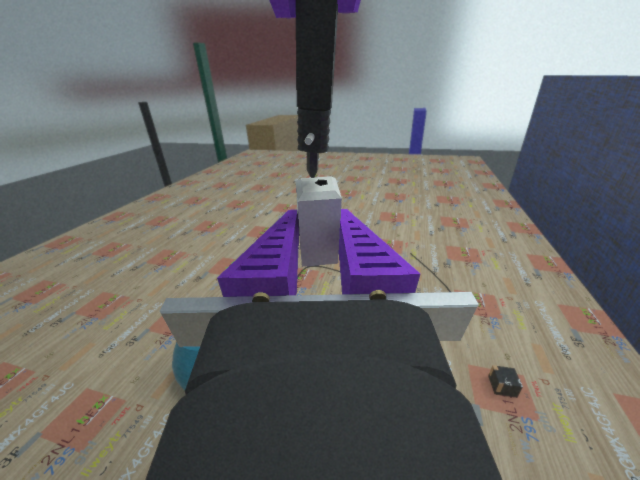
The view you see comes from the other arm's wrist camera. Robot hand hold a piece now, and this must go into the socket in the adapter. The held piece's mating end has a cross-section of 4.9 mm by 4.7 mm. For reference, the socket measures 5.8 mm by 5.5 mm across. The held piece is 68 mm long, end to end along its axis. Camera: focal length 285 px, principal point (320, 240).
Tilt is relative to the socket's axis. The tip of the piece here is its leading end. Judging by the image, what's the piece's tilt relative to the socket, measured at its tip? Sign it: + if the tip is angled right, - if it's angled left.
-2.6°

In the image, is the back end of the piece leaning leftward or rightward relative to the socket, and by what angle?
Rightward, 2.6°

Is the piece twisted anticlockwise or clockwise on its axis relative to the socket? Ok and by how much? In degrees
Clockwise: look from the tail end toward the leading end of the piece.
Unclear from this view: probably between 36.0 deg clockwise and 3.0 deg anticlockwise. A closer look or another angle would help.

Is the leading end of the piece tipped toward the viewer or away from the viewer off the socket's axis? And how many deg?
Toward, 2.6 deg

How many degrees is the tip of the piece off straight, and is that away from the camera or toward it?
2.6°, toward the camera

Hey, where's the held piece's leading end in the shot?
(312, 176)

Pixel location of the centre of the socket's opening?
(321, 182)

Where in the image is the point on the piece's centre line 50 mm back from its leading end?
(316, 27)

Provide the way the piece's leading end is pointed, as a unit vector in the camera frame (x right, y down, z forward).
[-0.04, 0.78, 0.63]

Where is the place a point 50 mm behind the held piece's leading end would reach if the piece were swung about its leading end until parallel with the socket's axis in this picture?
(308, 27)
